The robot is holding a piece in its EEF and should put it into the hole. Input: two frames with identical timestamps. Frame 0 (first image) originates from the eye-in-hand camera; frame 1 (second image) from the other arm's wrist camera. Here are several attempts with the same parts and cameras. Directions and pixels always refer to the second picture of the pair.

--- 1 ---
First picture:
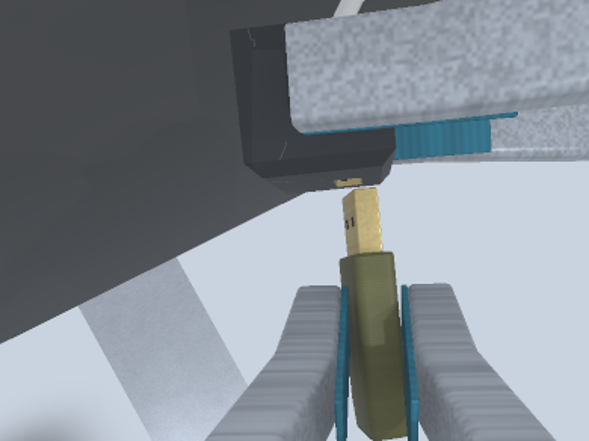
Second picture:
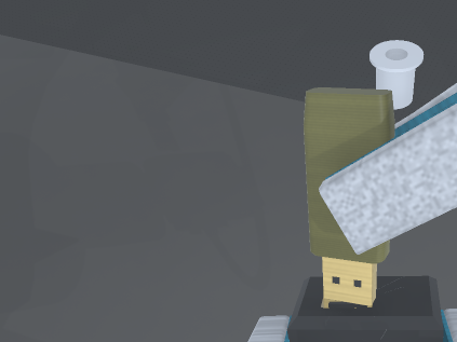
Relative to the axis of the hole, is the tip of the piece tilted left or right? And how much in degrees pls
left, 3°

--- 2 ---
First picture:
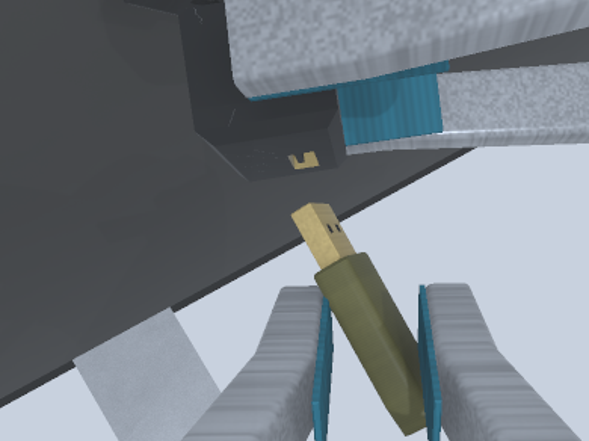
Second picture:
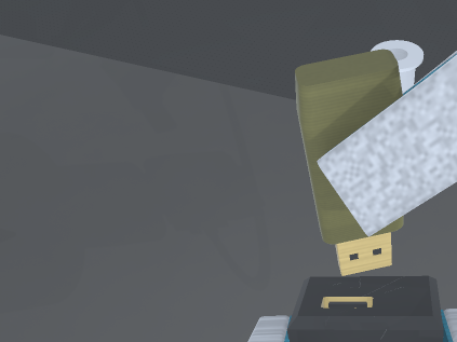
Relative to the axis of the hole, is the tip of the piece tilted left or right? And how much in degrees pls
right, 3°

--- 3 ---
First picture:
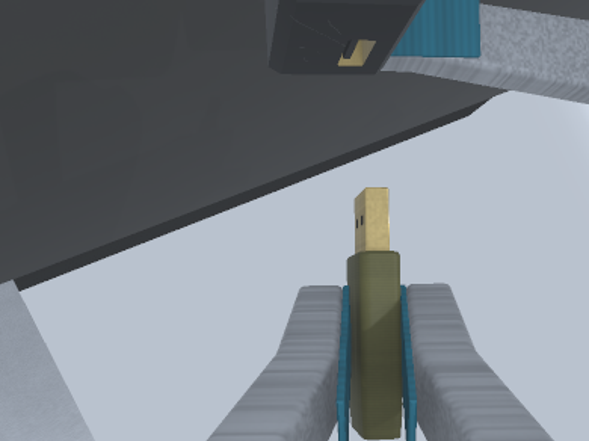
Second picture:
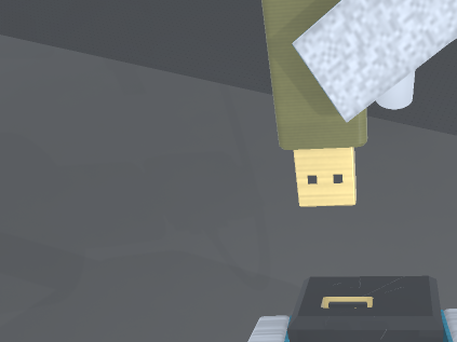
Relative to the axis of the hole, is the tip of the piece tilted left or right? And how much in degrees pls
0°

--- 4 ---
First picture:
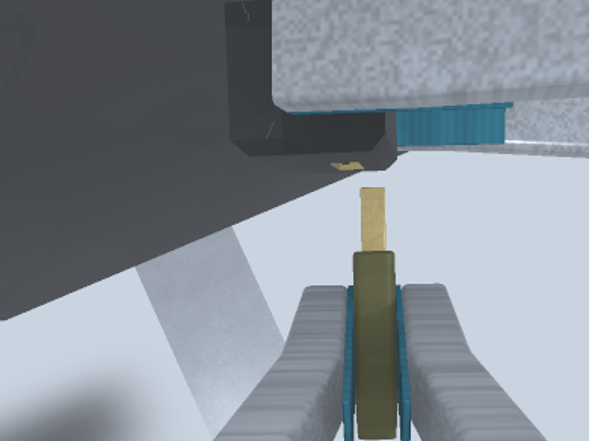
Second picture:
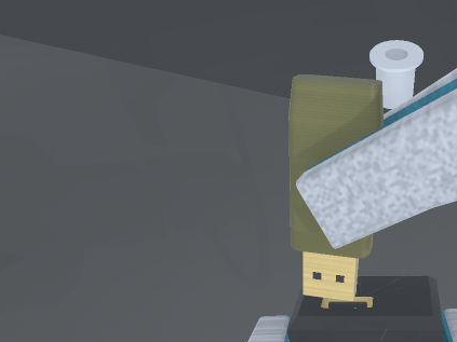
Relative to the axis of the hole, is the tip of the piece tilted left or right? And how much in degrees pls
left, 6°

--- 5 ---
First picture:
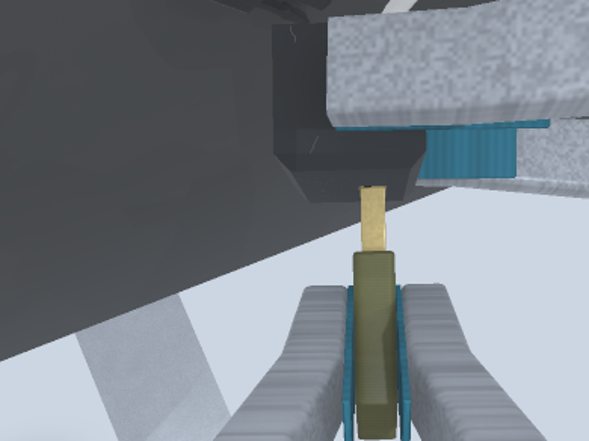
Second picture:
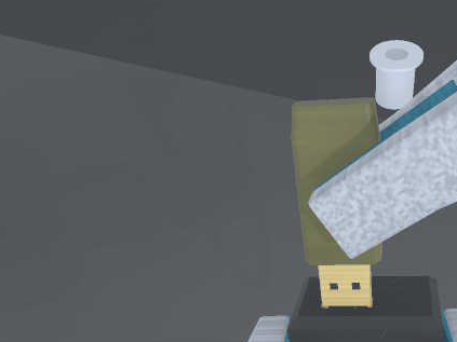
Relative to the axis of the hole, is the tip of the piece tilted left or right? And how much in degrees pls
0°
